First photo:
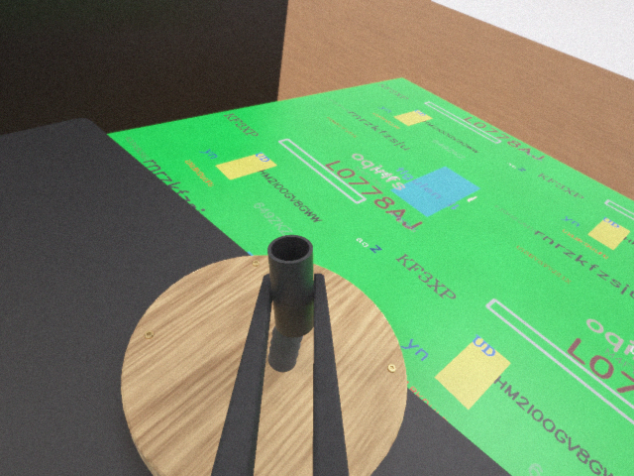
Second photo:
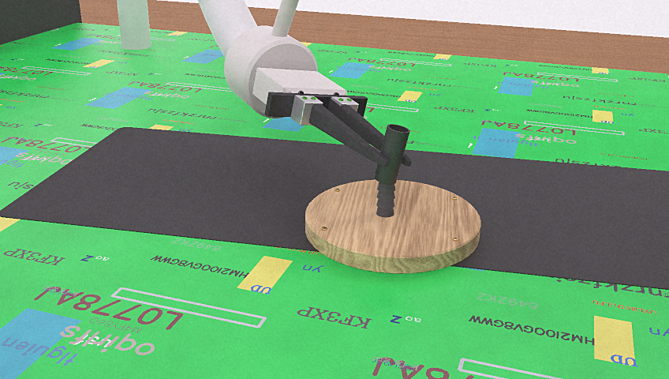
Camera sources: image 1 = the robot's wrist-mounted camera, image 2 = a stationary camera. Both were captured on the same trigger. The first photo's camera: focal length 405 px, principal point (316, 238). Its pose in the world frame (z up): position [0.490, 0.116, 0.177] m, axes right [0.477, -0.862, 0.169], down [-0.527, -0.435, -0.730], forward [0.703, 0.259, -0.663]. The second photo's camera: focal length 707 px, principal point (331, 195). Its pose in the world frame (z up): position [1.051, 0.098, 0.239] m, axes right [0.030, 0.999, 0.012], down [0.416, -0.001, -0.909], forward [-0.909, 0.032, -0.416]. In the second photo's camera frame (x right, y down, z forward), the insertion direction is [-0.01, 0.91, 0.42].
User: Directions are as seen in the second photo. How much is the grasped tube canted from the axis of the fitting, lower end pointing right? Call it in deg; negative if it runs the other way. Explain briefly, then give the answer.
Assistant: Lower end at (385, 179)
30 mm back along its center line: (395, 141)
If it were straight, that would be at (386, 140)
The difference has a component of 8.3 px right
At about 1.43 px/mm, that's 8.3 / 1.43 = 5.8 mm
Its upper end leans asin(5.8 / 30) = 11° that way, so its lower end points left
Answer: -11
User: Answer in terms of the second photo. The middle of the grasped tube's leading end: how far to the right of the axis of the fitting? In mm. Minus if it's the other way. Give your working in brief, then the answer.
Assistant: Lower end at (385, 179), fitting at (386, 181)
Gap along the axis ≈ 1.7 mm
Pushed straight on, it lands at (384, 182)
Its miss has a component of 1.7 px left
Scale that way ≈ 1.39 px/mm
Offset = 1.7 / 1.39 = 1.2 mm
Answer: -1.2
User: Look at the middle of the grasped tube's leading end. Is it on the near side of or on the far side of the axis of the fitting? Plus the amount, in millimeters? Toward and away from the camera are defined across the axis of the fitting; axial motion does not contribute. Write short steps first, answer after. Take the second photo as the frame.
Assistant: The second photo: lower end at (385, 179), fitting at (386, 181)
The first photo: lower end at (294, 322), fitting at (289, 325)
Let g be the gap along the axis, d the offset away from the second photo's camera, and s the offset to the right in the second photo
s ≈ -1.3 mm
In the second photo it looks 0.9 mm out along the axis: 0.92 g + 0.4 d = 0.9
In the first photo it looks 1.8 mm out along the axis: 0.58 g - 0.71 d + 0.39 s = 1.8
Solving: g = 1.8 mm, d = -1.8 mm
Answer: Near side, 1.8 mm
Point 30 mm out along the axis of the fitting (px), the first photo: (299, 278)
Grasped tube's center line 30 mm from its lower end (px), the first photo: (291, 268)
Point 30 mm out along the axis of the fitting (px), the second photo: (388, 142)
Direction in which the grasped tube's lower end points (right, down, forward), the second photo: [-0.21, 0.90, 0.39]
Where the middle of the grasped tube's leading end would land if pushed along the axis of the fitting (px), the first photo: (294, 324)
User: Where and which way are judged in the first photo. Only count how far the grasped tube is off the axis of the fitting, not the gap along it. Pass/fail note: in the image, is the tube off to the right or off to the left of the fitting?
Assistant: Off to the right
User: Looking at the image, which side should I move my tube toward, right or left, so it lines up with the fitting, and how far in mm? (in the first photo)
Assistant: Left, 1.9 mm
